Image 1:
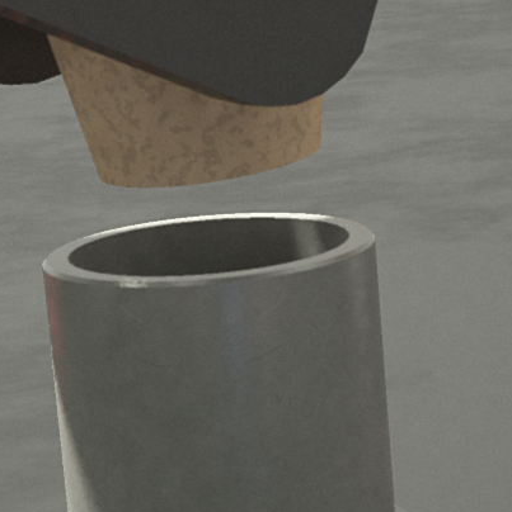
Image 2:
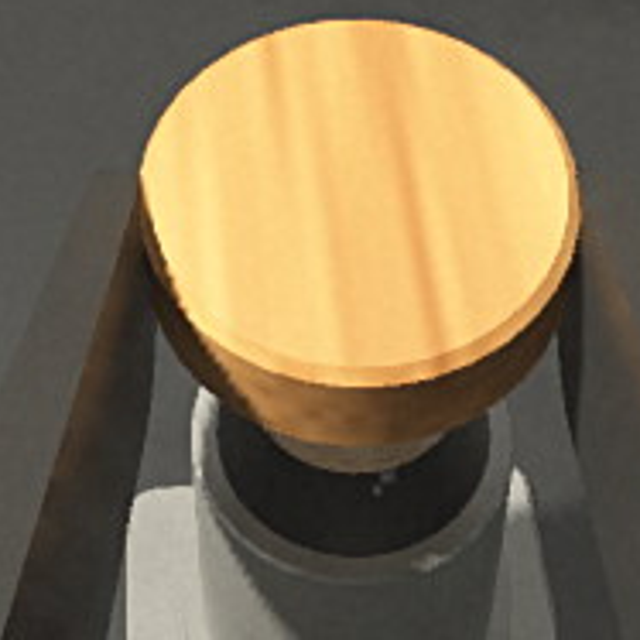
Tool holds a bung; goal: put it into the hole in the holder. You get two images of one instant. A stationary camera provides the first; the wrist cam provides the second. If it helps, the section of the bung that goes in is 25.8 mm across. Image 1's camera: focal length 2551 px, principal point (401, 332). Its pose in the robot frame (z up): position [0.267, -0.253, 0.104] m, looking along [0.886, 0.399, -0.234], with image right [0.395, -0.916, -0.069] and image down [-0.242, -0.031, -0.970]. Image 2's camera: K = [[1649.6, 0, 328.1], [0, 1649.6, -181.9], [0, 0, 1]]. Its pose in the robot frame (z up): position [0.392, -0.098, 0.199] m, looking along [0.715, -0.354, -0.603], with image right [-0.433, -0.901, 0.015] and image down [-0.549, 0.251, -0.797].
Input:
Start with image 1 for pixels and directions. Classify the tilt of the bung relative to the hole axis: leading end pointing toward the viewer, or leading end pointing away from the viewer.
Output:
Away

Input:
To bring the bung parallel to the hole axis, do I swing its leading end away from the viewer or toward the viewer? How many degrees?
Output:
2 degrees toward

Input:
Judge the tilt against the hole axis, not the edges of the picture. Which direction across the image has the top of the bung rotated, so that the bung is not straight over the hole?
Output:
Left

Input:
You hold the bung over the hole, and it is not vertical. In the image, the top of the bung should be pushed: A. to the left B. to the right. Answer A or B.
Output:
B

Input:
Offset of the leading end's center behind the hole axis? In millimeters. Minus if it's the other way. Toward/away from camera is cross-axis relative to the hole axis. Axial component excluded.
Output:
0.6

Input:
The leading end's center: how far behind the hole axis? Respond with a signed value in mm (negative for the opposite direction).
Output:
0.6
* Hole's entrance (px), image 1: (209, 245)
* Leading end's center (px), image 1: (210, 159)
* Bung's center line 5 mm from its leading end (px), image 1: (202, 107)
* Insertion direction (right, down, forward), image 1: [0.07, 0.97, 0.23]
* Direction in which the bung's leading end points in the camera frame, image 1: [0.13, 0.95, 0.27]
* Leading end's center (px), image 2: (355, 367)
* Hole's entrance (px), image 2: (353, 425)
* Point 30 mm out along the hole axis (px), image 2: (361, 222)
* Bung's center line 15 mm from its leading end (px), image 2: (357, 275)
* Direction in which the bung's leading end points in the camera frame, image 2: [0.00, 0.75, 0.66]
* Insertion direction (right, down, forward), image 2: [-0.01, 0.80, 0.60]
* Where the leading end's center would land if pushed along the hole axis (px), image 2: (353, 416)
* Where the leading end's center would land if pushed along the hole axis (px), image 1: (217, 243)
